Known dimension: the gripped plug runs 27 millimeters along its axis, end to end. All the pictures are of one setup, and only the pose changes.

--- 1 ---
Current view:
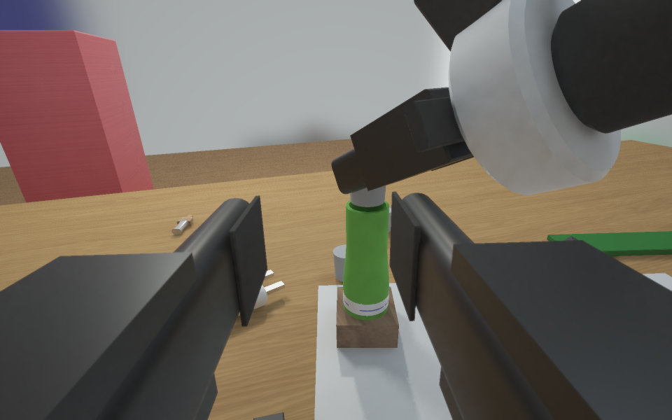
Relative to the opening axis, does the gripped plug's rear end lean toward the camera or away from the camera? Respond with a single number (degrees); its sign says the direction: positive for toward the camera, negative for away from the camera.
0
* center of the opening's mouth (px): (367, 204)
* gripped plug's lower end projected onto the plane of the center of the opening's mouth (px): (367, 204)
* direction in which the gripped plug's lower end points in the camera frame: [0.03, 0.92, 0.40]

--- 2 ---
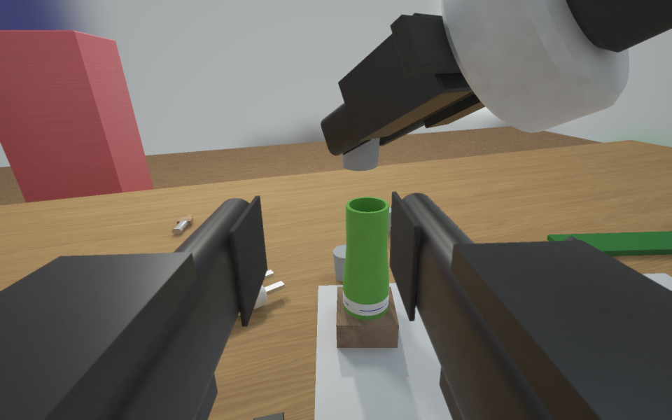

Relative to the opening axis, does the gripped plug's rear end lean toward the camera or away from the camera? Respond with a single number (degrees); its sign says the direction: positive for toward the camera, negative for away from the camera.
+3
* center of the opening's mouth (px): (367, 204)
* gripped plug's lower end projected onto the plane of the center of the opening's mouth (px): (359, 204)
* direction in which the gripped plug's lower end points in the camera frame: [0.05, 0.89, 0.45]

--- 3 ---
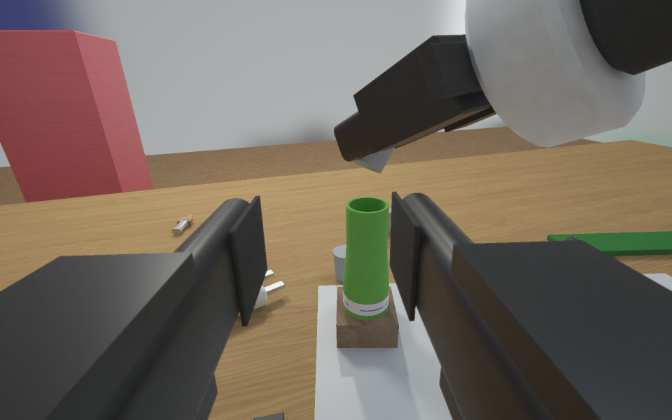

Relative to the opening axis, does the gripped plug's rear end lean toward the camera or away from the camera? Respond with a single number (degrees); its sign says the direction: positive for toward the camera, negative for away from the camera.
-25
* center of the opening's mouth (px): (367, 204)
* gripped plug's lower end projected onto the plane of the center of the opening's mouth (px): (364, 205)
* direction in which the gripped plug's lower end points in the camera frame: [-0.43, 0.90, 0.02]
